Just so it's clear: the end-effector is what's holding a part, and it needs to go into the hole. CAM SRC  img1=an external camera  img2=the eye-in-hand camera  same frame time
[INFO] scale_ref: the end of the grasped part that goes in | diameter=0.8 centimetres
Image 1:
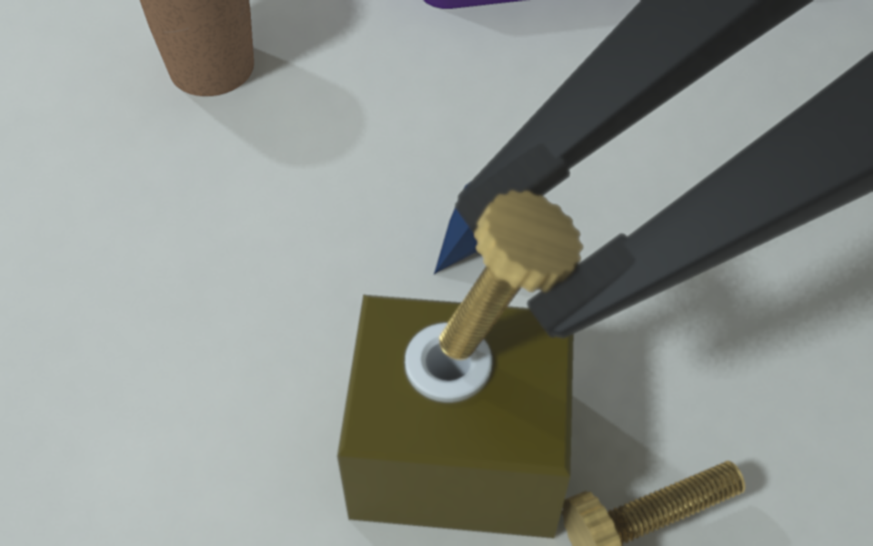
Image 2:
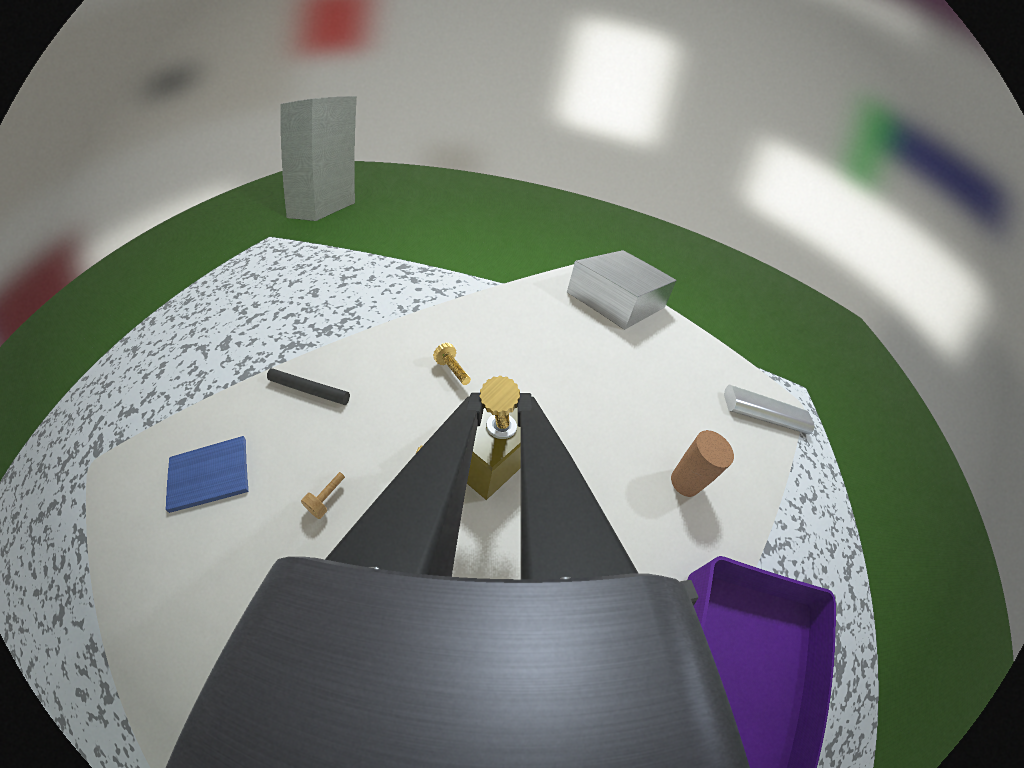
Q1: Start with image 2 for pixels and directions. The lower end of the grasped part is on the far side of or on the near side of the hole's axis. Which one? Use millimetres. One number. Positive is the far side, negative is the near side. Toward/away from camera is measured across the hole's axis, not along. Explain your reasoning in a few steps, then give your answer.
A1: Image 2: tip at (502, 423), hole at (501, 424)
Image 1: tip at (456, 344), hole at (448, 358)
Let g be the gap along the axis, d the offset away from image 2's camera, and s the offset to the right in image 2
s ≈ 0.4 mm
In image 2 it looks 0.9 mm out along the axis: 0.65 g + 0.76 d = 0.9
In image 1 it looks 2.9 mm out along the axis: 0.5 g - 0.41 d + 0.76 s = 2.9
Solving: g = 3.6 mm, d = -1.9 mm
Answer: -1.9

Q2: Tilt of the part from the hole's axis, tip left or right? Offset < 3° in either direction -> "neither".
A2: right

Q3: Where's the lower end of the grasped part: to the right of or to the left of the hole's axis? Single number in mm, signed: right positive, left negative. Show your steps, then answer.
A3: Tip at (502, 423), hole at (501, 424)
Gap along the axis ≈ 3.7 mm
Pushed straight in, it lands at (501, 427)
Its miss has a component of 0.7 px right
Scale that way ≈ 1.72 px/mm
Offset = 0.7 / 1.72 = 0.4 mm
Answer: +0.4

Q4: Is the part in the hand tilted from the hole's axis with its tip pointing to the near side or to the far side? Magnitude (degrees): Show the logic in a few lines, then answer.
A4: Tip at (502, 423)
30 mm back along its center line: (500, 400)
If it were straight, that would be at (510, 385)
The difference has a component of 14.2 px to the near side
At about 1.4 px/mm, that's 14.2 / 1.4 = 10.1 mm
Its tail end leans asin(10.1 / 30) = 20° that way, so its tip points to the far side
Answer: 20° to the far side

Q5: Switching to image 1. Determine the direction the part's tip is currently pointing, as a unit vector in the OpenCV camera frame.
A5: [-0.35, 0.57, 0.74]

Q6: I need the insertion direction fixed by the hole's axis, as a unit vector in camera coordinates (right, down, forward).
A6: [0.00, 0.57, 0.82]

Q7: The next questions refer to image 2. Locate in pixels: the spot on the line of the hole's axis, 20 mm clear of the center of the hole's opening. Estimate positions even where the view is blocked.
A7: (506, 401)

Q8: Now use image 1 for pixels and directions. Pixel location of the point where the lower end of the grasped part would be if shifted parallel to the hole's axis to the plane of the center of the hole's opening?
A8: (455, 353)

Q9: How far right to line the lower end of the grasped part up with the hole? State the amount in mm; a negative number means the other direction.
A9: -1.5
